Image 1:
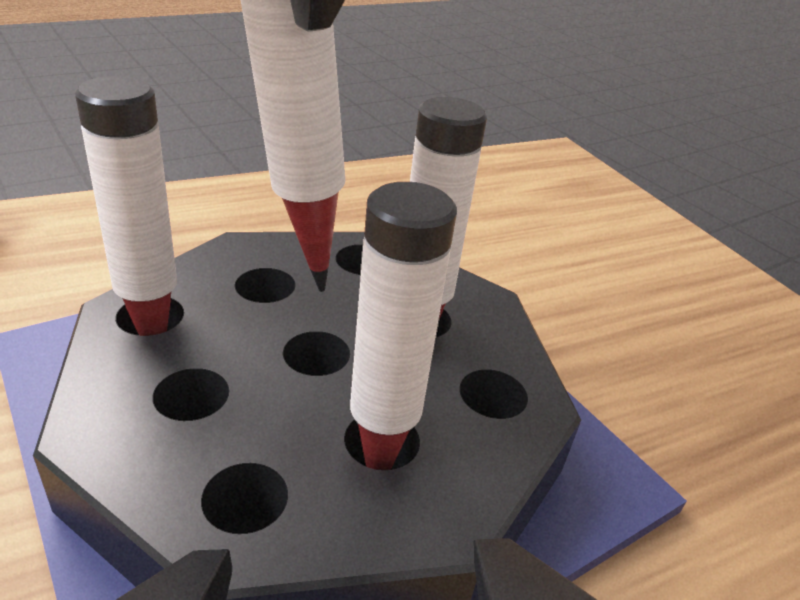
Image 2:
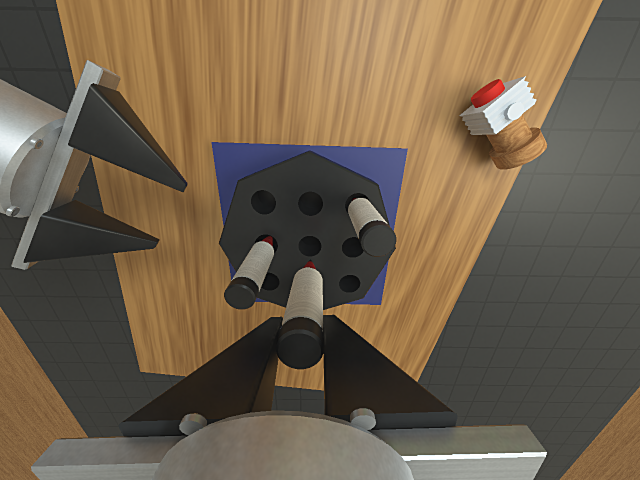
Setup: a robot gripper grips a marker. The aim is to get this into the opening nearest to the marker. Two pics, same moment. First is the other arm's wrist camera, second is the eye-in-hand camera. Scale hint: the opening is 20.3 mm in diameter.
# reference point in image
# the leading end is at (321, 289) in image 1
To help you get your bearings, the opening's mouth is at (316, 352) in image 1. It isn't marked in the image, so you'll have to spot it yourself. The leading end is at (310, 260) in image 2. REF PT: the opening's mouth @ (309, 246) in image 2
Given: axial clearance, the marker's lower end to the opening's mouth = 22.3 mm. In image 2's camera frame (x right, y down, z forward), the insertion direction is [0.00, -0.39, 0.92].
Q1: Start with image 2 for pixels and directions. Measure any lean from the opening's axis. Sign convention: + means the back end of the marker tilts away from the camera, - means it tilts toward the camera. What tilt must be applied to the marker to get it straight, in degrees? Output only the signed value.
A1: +8
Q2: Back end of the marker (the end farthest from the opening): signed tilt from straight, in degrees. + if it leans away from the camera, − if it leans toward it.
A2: -8°
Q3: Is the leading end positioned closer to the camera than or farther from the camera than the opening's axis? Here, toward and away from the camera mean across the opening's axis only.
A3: Farther
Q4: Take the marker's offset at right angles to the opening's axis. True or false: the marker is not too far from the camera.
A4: False
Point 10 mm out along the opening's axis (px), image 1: (317, 327)
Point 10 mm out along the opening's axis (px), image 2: (309, 251)
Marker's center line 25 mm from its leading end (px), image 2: (308, 273)
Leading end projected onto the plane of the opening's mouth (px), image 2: (311, 248)
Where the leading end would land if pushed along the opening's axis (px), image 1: (319, 348)
